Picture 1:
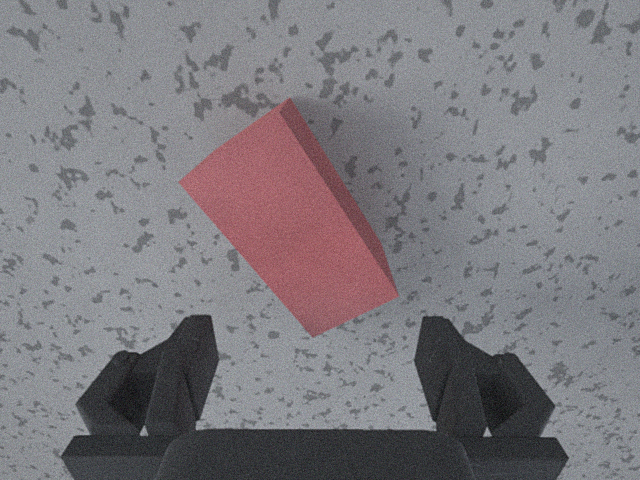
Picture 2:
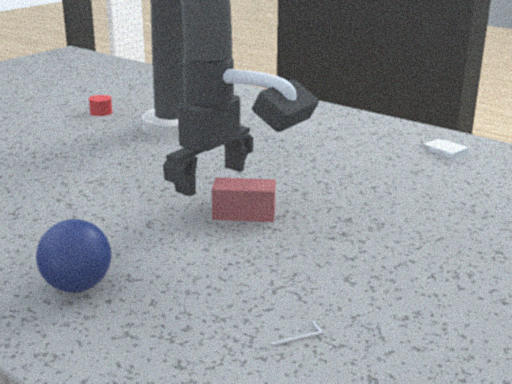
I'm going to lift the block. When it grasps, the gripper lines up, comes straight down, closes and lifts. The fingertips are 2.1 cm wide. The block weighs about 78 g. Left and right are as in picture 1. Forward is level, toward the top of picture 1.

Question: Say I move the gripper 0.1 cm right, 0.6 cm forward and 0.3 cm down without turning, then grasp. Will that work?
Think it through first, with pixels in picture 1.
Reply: Open fingertips: (218, 320) and (421, 321)
Their height above the table: 2.9 cm
Way in: clear.
The fingers overlap it by 0.8 cm from their tips.
They only catch its edge, so the first finger pushes it aside.
Answer: No

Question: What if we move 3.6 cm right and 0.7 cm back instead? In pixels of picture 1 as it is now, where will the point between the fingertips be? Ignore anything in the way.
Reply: (408, 351)

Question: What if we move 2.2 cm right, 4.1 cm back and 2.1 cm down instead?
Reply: (361, 369)
